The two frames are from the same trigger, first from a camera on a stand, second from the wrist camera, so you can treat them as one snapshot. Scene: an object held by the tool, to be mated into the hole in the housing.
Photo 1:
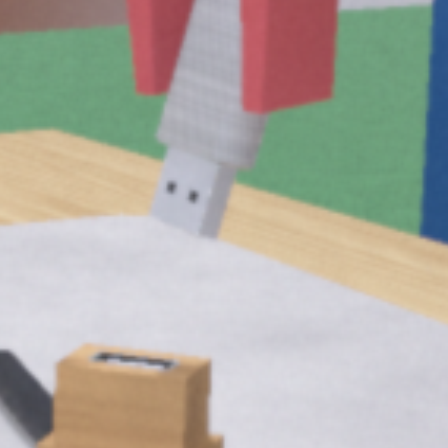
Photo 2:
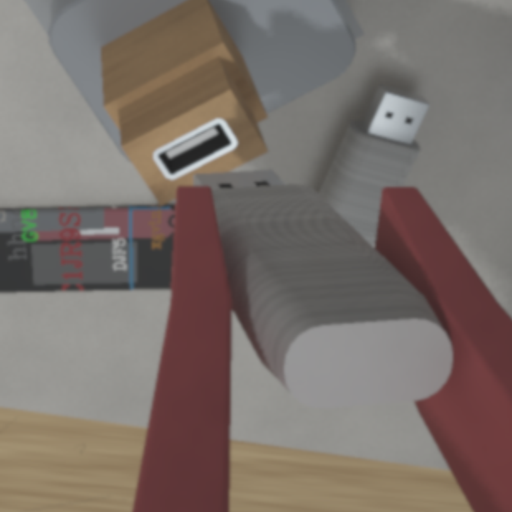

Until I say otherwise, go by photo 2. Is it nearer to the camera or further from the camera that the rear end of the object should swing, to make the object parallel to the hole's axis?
Further

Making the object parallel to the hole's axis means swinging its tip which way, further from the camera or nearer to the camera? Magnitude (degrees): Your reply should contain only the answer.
Nearer, 12.1°

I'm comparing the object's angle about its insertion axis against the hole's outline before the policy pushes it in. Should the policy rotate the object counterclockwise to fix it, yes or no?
Yes.

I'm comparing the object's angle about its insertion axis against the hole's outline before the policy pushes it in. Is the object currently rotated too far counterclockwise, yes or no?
No.

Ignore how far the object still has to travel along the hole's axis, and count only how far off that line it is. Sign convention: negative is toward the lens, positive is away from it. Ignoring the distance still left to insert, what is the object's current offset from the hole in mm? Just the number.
-6

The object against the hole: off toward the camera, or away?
toward the camera

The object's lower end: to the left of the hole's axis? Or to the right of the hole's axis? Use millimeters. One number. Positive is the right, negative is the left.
4

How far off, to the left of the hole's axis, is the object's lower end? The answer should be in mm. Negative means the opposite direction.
-4
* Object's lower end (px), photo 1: (182,228)
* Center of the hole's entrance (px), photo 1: (133,360)
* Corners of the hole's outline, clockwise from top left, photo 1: (91,360), (101,352), (176,361), (166,369)
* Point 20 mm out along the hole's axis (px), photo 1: (137,237)
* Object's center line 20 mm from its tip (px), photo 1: (217,106)
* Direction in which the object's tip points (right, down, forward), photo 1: [-0.26, 0.95, 0.15]
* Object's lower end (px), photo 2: (232,186)
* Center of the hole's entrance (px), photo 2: (194,149)
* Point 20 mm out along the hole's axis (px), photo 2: (211,220)
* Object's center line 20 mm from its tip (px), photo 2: (276,243)
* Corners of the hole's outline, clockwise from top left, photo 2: (156,154), (219,121), (233,144), (170,176)
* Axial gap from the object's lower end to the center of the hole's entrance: 21 mm
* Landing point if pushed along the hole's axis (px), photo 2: (211,114)
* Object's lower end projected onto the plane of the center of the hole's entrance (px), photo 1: (177,358)
